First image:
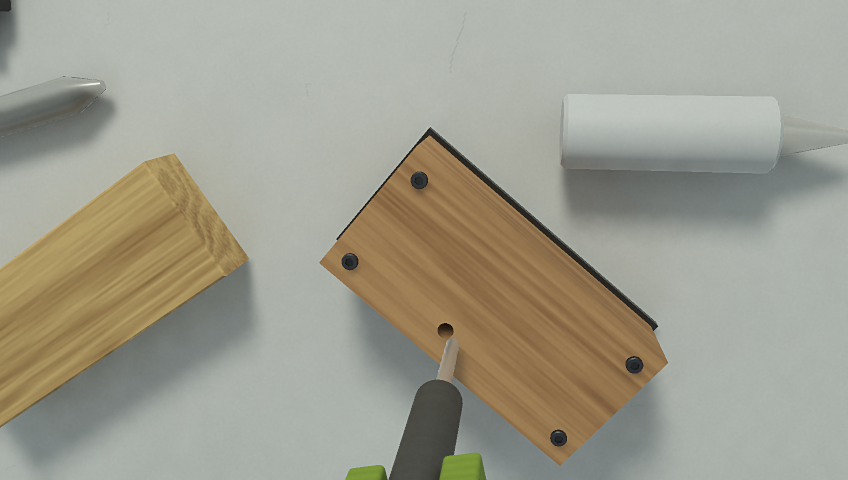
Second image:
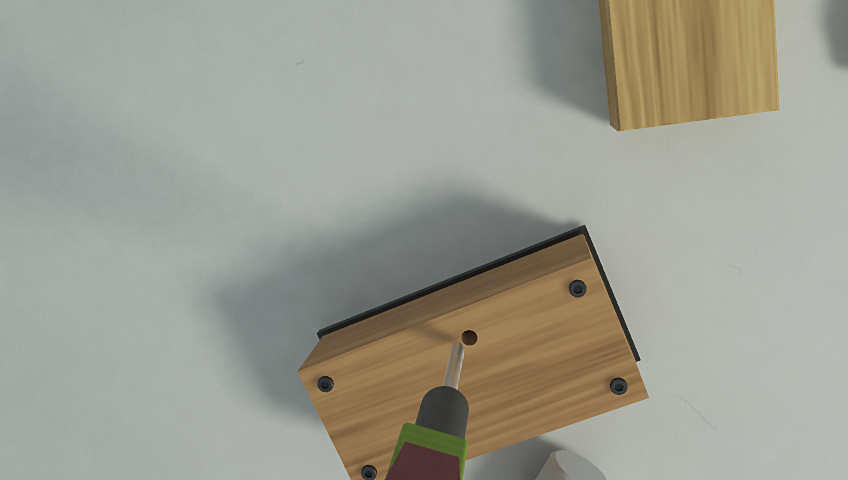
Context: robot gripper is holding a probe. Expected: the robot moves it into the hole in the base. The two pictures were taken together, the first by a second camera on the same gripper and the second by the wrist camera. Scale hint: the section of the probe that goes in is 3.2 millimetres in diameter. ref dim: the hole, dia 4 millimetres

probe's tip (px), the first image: (454, 337)
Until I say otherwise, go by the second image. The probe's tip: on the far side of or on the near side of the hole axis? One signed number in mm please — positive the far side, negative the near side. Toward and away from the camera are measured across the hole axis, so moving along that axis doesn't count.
1.7
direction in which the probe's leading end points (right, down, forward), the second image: [0.13, -0.23, 0.96]
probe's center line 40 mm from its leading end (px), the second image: (442, 417)
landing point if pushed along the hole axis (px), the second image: (459, 342)
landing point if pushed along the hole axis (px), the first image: (454, 337)
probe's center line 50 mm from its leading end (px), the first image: (430, 436)
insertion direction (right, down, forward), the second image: [0.13, -0.23, 0.96]
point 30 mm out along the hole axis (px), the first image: (431, 381)
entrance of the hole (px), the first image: (445, 330)
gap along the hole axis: 0.2 mm
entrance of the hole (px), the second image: (469, 337)
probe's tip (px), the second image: (459, 342)
